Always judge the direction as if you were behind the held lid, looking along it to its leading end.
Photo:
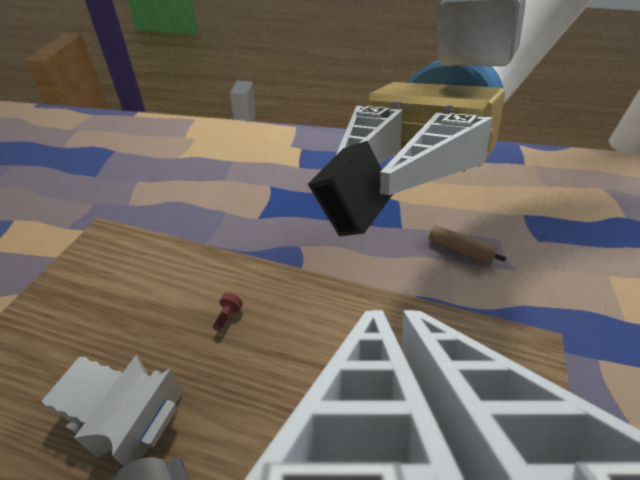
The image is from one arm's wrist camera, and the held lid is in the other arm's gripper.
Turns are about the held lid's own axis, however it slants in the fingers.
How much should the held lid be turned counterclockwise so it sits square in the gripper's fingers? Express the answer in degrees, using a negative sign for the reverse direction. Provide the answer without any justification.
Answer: +24
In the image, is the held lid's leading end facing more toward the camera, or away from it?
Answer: Toward
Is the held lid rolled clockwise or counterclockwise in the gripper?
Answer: Clockwise
